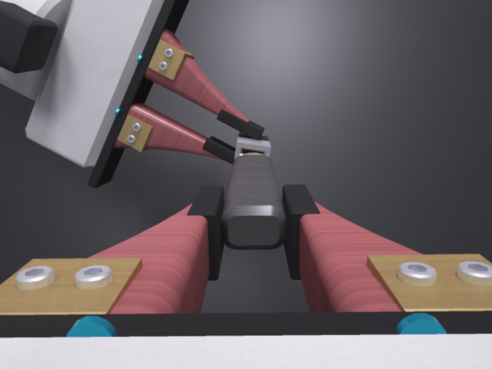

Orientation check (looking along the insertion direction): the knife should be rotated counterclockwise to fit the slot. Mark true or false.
False
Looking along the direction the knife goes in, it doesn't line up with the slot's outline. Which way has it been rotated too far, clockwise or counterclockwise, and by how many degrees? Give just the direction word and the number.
counterclockwise 10
